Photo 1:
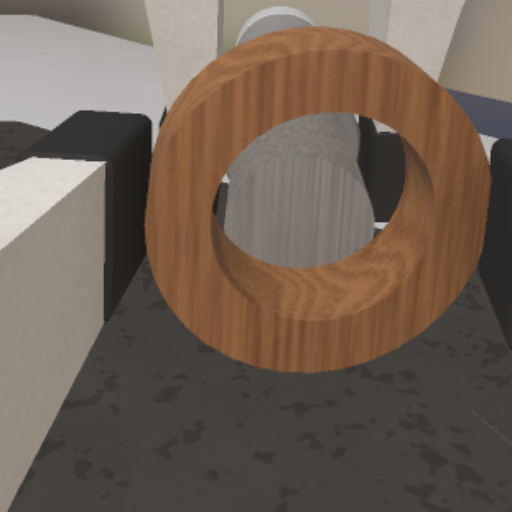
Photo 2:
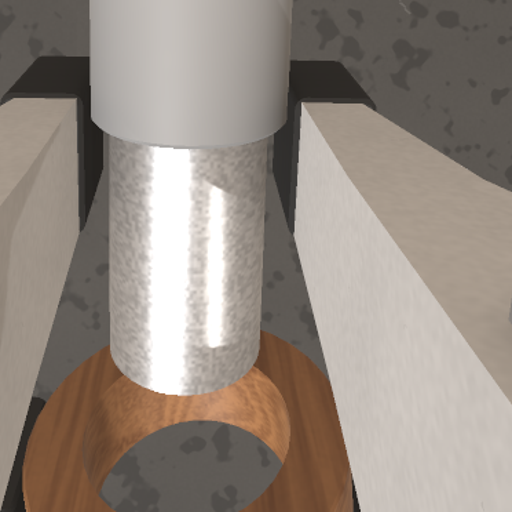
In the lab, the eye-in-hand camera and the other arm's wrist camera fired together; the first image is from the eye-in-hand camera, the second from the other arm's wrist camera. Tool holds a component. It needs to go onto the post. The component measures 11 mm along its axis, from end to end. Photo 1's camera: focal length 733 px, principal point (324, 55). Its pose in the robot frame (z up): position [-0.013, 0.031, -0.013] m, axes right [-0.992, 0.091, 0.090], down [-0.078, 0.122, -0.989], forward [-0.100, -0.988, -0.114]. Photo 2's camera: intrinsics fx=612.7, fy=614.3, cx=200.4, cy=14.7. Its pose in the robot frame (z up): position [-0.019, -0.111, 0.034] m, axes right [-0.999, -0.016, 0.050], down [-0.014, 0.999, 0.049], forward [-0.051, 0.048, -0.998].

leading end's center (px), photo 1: (309, 177)
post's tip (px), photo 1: (300, 228)
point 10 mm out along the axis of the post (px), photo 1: (304, 265)
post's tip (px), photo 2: (184, 338)
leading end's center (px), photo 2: (186, 425)
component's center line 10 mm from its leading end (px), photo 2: (193, 494)
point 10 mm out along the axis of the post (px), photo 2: (183, 405)
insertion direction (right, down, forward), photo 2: [0.02, -0.99, -0.15]
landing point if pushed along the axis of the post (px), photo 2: (187, 389)
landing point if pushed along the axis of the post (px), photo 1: (306, 163)
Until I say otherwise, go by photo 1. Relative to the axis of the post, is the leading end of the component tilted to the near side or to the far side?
near side
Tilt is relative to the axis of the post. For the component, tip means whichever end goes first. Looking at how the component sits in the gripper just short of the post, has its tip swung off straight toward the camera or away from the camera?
Its tip has swung 3° toward the camera.
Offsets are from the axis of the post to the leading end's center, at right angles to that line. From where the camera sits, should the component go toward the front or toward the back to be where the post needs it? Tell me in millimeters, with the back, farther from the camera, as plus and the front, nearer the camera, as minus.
+8.9 mm
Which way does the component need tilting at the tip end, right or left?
Right
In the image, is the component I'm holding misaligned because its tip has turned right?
No
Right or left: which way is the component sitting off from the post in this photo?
right
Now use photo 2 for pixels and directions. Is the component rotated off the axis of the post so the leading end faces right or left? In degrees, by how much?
left, 6°
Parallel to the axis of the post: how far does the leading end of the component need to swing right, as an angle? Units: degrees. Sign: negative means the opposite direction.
6
